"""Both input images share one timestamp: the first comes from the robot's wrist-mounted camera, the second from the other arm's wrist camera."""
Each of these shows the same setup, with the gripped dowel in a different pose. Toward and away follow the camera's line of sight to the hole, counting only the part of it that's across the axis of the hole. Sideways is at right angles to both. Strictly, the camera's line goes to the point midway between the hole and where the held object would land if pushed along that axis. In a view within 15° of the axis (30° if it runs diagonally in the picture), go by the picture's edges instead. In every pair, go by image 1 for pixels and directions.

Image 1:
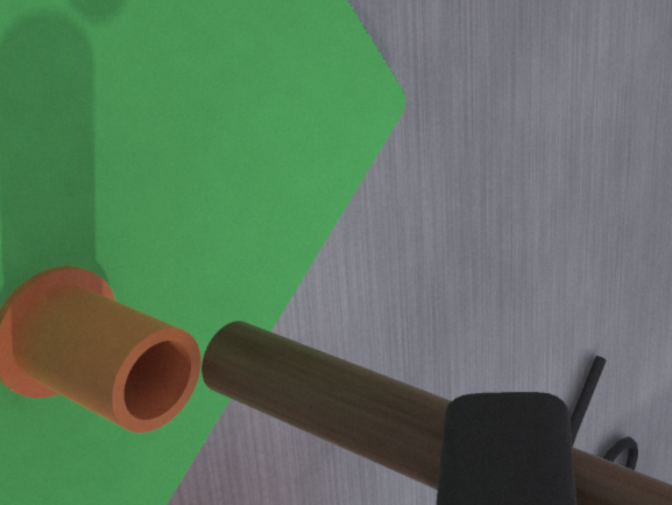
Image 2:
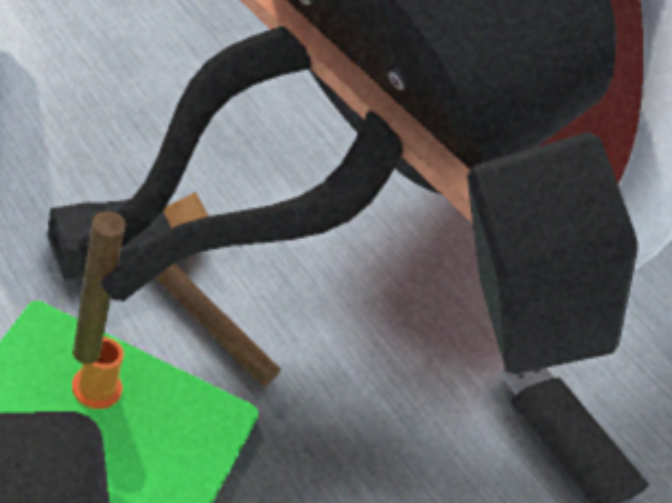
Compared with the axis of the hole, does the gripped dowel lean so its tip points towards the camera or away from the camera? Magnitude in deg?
0°
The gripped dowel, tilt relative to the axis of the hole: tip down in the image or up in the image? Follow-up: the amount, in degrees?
Down, 1°
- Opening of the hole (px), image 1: x=158, y=380
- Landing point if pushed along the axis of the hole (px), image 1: x=205, y=345
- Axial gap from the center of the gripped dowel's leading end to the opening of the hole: 4 mm

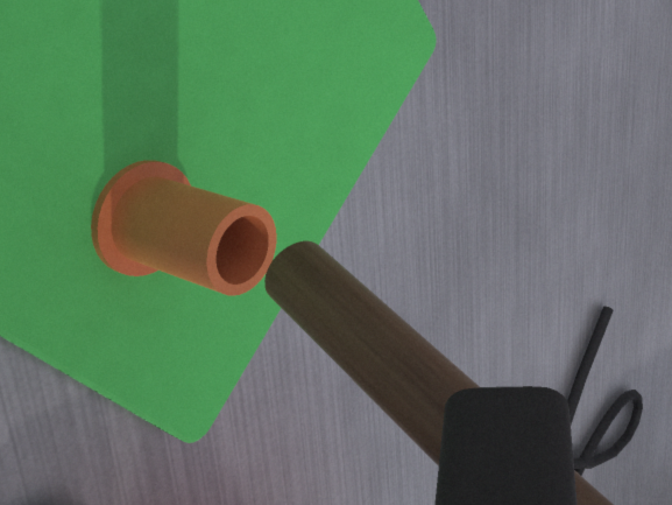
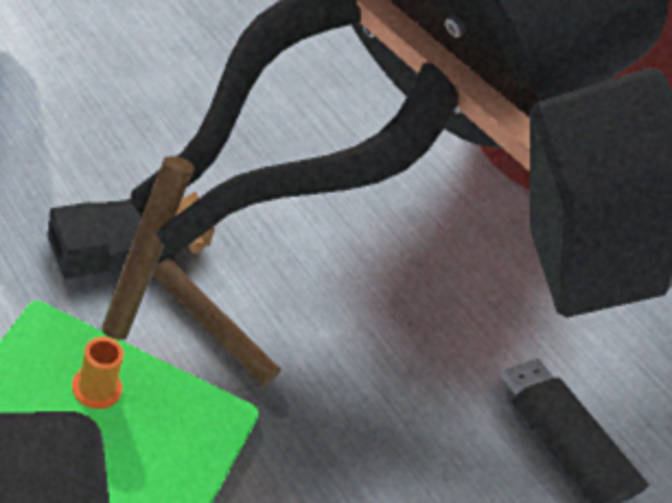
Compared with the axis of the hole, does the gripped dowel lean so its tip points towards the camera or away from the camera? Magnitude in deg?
Away, 7°
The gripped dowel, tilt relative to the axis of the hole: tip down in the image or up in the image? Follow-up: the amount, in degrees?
Up, 18°
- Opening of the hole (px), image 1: x=243, y=250
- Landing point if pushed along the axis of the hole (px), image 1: x=232, y=250
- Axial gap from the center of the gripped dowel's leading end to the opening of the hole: 10 mm

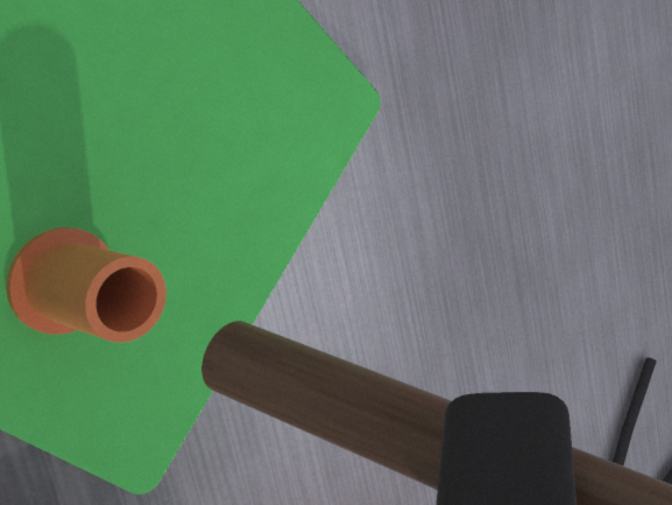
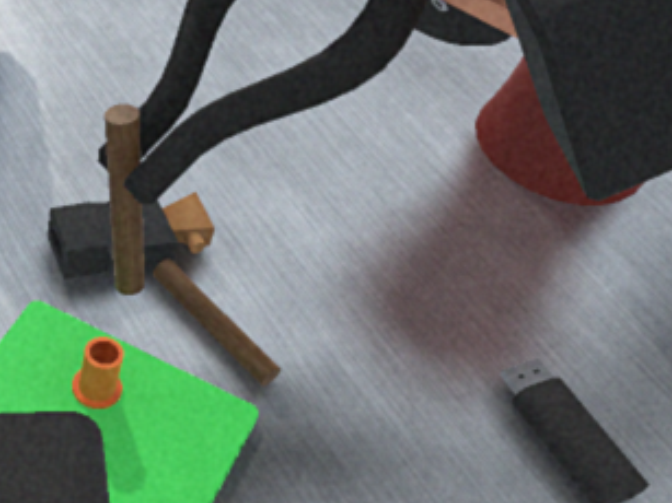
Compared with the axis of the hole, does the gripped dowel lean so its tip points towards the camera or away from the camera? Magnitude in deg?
Towards, 11°
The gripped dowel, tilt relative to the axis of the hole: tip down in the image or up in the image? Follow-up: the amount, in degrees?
Up, 4°
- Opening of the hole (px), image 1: x=127, y=299
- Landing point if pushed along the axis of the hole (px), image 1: x=100, y=314
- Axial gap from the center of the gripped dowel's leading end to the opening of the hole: 29 mm
